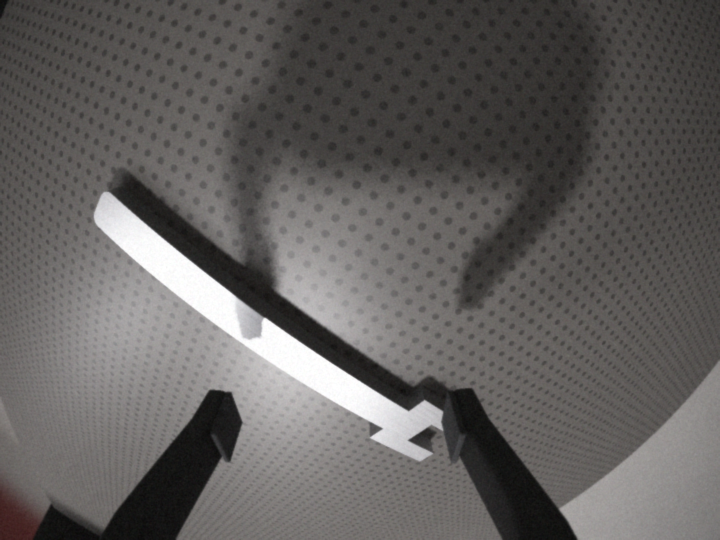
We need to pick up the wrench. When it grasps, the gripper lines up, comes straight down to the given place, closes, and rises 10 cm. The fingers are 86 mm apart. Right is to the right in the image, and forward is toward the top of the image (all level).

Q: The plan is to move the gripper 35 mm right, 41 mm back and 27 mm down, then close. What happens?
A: The fingers miss it, and close on air.

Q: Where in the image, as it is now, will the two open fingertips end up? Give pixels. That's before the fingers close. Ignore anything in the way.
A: (329, 422) and (482, 413)

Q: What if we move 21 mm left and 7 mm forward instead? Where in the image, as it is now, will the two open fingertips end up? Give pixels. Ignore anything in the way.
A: (188, 390) and (393, 397)

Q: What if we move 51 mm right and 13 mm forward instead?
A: (357, 390) and (558, 371)

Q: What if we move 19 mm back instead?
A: (247, 434) and (437, 434)

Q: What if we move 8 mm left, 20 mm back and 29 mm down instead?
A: (246, 391) and (412, 391)
